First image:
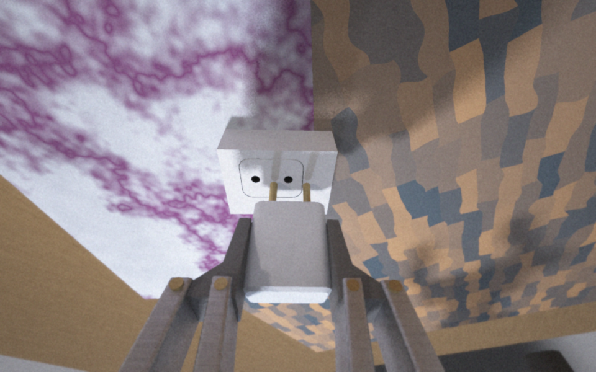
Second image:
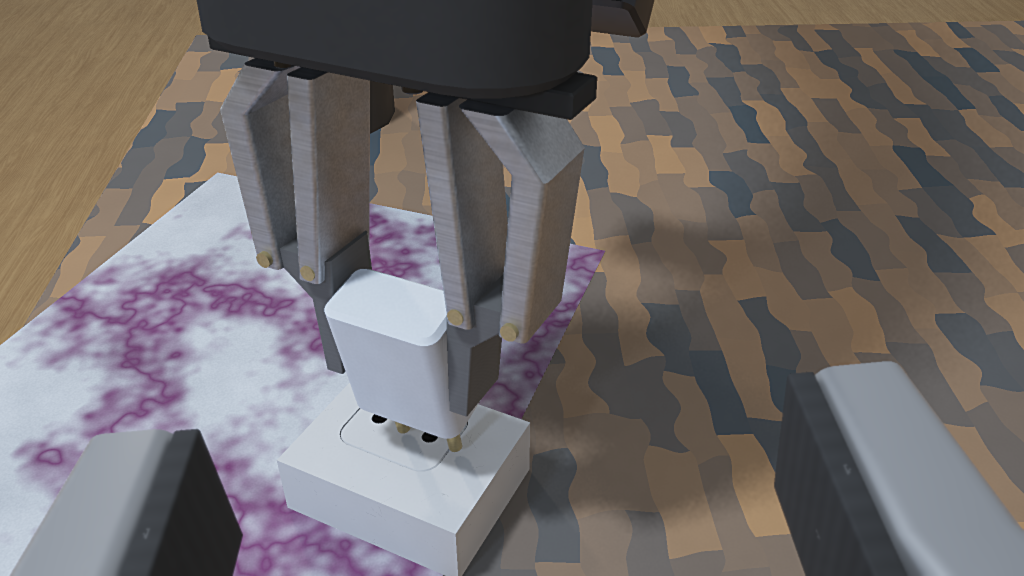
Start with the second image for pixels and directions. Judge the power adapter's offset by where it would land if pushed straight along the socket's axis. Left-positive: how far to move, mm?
7.6 mm
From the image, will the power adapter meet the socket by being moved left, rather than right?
Yes
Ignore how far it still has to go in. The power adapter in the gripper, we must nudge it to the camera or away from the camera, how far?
Away from the camera, 7.7 mm.
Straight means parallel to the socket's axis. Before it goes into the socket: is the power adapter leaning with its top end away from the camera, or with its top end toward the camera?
toward
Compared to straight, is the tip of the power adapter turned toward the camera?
No
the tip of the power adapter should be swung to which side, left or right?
left
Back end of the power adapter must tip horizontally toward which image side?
Right
